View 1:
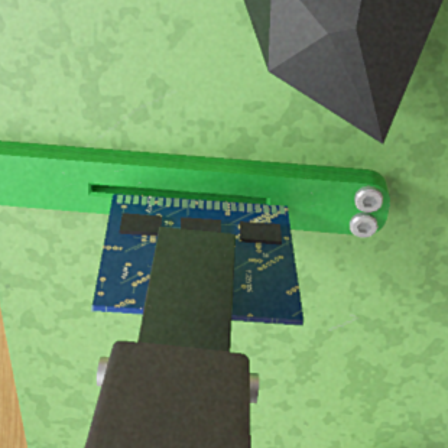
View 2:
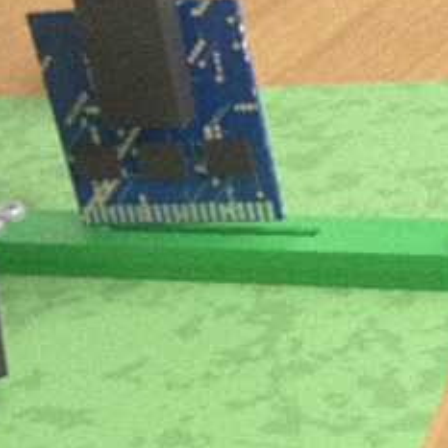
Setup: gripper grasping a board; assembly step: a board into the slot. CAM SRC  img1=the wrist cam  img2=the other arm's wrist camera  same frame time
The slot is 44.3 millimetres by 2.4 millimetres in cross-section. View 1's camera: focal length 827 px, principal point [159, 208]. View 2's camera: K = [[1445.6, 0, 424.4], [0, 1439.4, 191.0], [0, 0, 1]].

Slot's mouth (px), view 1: [178, 196]
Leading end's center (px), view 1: [199, 202]
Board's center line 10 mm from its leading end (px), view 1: [199, 224]
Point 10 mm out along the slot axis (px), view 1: [174, 218]
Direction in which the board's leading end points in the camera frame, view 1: [0.05, -0.54, 0.84]
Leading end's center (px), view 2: [182, 221]
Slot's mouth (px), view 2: [208, 229]
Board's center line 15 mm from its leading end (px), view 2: [164, 150]
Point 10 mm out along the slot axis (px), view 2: [199, 181]
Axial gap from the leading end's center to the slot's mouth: 1 mm
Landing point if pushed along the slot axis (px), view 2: [183, 227]
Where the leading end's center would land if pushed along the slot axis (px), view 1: [200, 199]
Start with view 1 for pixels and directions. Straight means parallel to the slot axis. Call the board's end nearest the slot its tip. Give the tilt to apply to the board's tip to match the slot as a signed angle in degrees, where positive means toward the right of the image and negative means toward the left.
+3°
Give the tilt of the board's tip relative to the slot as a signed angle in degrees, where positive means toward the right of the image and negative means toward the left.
-3°
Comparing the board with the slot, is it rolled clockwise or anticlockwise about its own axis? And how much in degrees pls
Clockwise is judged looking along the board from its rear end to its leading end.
Clockwise, 1 degree
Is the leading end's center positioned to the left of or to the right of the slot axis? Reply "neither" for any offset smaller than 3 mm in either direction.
Right
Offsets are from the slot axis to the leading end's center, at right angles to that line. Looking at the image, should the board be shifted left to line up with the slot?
Yes
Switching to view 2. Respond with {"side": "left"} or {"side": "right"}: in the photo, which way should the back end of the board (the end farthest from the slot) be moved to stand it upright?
{"side": "right"}
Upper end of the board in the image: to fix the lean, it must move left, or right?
right
